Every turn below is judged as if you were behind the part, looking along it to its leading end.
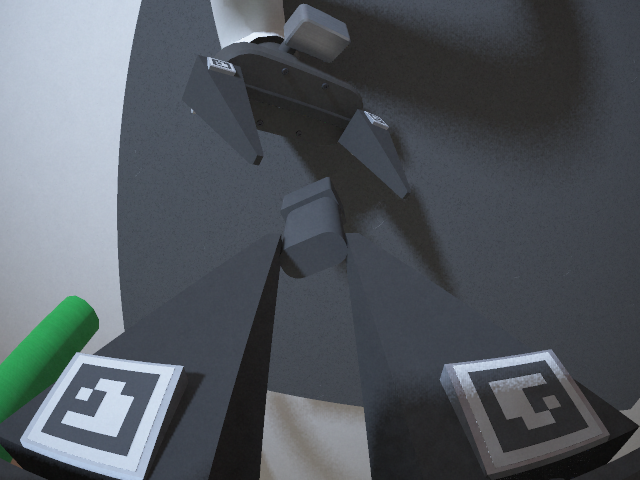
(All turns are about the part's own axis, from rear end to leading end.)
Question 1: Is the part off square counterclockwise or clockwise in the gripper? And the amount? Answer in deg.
25.0 degrees counterclockwise
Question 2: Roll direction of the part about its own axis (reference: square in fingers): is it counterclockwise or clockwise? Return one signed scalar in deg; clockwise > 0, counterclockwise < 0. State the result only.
-25.0
